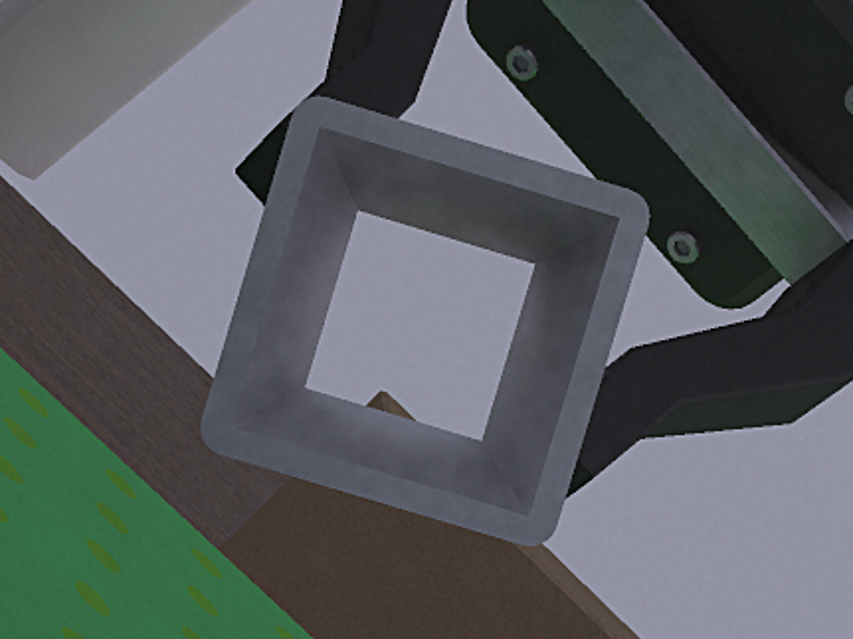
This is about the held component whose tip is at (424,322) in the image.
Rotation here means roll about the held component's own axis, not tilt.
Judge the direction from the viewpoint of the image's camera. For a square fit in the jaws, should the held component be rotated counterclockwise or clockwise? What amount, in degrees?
clockwise, 32°
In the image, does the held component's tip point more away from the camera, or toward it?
toward
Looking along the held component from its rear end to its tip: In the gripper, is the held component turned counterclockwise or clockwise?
clockwise
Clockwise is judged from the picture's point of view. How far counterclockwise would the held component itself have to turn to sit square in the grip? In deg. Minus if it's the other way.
-32
